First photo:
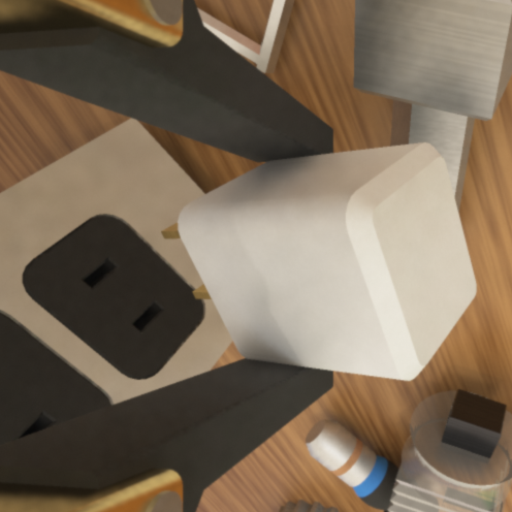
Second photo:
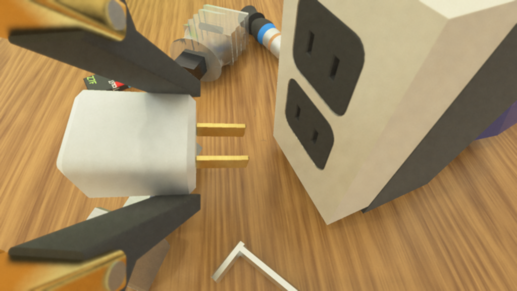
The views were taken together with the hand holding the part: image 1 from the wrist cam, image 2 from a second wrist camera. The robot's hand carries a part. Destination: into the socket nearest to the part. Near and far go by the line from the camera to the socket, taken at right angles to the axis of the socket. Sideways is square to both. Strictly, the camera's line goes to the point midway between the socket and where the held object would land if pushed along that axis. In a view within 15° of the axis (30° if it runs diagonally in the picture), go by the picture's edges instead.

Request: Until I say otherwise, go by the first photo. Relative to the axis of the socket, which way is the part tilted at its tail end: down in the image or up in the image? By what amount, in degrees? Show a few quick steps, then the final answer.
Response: Leading end at [190, 257]
50 mm back along its center line: [416, 258]
If it were straight, that would be at [391, 144]
The difference has a component of 109.6 px down in the image
At about 7.05 px/mm, that's 109.6 / 7.05 = 15.5 mm
Its tail end leans asin(15.5 / 50) = 18° that way, so its leading end points up in the image
So: Down, 18°

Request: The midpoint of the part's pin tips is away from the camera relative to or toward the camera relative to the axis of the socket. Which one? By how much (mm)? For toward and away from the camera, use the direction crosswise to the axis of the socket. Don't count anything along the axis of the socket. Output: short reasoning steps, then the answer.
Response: The first photo: leading end at [190, 257], socket at [125, 294]
The second photo: leading end at [246, 145], socket at [305, 124]
Let g be the gap along the axis, d the offset away from the first photo's camera, and s the offset downward in the first photo
s ≈ 0.0 mm
In the first photo it looks 12.4 mm out along the axis: 0.51 g + 0.86 d = 12.4
In the second photo it looks 21.8 mm out along the axis: 0.91 g + 0.39 d + 0.16 s = 21.8
Solving: g = 23.8 mm, d = 0.3 mm
So: Away, 0.3 mm

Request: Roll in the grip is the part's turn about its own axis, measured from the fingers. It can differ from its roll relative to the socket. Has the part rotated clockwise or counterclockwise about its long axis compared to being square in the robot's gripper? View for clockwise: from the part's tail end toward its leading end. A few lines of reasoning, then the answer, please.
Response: Across its leading end, its midline runs from [173, 223] to [207, 289]
Square in the fingers, that would run from [191, 219] to [190, 295]
So it's rolled about 30° counterclockwise
So: Counterclockwise

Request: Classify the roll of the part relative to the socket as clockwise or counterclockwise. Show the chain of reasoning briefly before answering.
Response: Across its leading end, its midline runs from [173, 223] to [207, 289]
Matched to the socket, that would run from [169, 226] to [211, 286]
So it's rolled about 9° clockwise
So: Clockwise
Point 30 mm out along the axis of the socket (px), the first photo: [209, 247]
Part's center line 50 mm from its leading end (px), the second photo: [90, 145]
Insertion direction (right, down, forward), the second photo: [0.92, -0.32, 0.24]
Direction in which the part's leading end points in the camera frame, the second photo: [0.98, 0.00, 0.21]
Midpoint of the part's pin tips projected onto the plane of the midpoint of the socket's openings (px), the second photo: [305, 125]
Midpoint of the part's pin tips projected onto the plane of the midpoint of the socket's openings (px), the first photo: [125, 294]

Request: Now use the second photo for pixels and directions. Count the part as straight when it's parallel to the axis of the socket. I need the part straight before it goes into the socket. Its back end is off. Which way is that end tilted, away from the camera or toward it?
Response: Away from the camera.

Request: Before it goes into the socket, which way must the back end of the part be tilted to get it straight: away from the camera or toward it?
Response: The back end must be tilted 2° toward the camera.
